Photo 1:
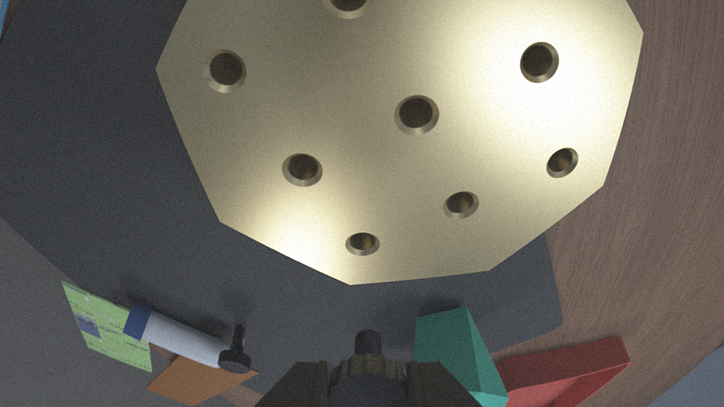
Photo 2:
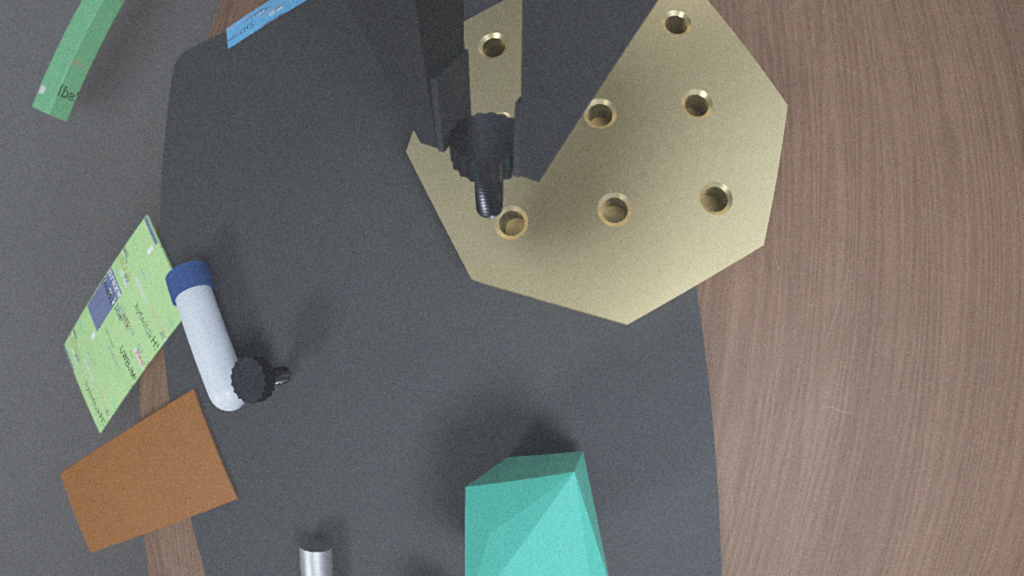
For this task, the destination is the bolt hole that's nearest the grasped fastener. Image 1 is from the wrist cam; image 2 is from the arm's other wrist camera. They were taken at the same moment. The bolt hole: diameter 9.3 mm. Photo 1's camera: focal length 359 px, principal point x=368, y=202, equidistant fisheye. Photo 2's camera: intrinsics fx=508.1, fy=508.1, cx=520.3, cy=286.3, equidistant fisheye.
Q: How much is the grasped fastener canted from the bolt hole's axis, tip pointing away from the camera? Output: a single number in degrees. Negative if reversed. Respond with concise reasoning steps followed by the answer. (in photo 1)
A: If it were straight, the grasped fastener would be seen about 63° from end-on
It's seen about 34° from end-on
Its rear end leans 63 - 34 = 29° towards the camera, so its tip points away from the camera
Answer: 29

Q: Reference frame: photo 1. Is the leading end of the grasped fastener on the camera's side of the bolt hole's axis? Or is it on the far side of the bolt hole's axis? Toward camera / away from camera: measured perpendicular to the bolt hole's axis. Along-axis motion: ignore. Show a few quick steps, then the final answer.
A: Photo 1: tip at x=368, y=339, bolt hole at x=362, y=244
Photo 2: tip at x=489, y=208, bolt hole at x=511, y=222
Let g be the gap along the axis, d the offset away from photo 1's camera, and s the offset to the right in photo 1
s ≈ 1.1 mm
In photo 1 it looks 28.4 mm out along the axis: 0.74 g + 0.67 d = 28.4
In photo 2 it looks -2.1 mm across the axis (right is positive): -0.87 d + 0.48 s = -2.1
Solving: g = 35.6 mm, d = 3.0 mm
Answer: Far side

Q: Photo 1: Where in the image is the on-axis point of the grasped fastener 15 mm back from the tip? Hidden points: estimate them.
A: x=368, y=370

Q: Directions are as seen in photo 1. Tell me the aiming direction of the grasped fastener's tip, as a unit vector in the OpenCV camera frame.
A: [0.00, -0.21, 0.98]

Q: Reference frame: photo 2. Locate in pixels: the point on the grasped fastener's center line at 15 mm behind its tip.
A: x=488, y=171

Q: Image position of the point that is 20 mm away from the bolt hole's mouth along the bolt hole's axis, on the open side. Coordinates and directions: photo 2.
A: x=500, y=209

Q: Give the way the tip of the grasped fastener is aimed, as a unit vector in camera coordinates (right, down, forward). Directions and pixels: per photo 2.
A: [-0.03, 0.52, 0.85]

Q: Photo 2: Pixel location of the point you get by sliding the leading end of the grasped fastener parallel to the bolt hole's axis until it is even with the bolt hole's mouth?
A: x=510, y=231

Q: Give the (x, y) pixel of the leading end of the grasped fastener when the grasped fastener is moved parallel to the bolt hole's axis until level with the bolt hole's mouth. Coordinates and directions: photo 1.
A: x=365, y=250

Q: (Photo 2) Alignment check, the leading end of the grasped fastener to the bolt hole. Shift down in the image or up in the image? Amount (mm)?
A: 3.2 mm up

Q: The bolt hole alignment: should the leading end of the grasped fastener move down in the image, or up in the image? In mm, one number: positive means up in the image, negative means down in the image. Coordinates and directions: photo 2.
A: 3.2

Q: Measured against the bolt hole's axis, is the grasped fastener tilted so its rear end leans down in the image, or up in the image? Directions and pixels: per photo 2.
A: Up

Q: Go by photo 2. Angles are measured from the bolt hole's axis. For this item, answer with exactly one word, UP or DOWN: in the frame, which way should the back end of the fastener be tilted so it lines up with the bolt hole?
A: DOWN
